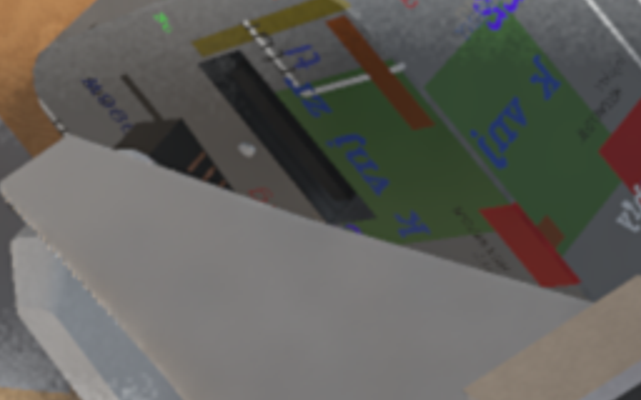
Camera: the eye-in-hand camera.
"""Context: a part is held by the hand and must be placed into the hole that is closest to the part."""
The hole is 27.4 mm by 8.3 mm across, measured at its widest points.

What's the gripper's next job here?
Swing the part's rear end 2.4° left, pivoting on its leading end. Roll it 8.5° counterclockwise, as seen from its rear end. Move the part 0.8 mm right and 2.2 mm towards the camera. Then guide it straight in.

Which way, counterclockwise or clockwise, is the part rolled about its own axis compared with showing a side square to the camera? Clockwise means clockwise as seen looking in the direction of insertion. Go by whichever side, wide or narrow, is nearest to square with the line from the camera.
clockwise

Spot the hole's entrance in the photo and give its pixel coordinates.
(285, 139)

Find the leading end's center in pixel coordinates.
(218, 200)

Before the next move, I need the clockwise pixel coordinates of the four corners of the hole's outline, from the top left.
(196, 63), (239, 49), (377, 218), (328, 226)

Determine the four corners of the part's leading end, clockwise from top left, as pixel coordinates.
(137, 121), (182, 116), (301, 281), (252, 279)

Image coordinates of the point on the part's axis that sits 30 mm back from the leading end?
(82, 362)

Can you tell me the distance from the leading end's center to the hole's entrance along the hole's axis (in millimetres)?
12.2 mm

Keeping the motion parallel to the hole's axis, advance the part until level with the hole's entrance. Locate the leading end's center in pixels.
(272, 142)

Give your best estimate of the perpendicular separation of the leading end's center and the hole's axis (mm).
2.3 mm
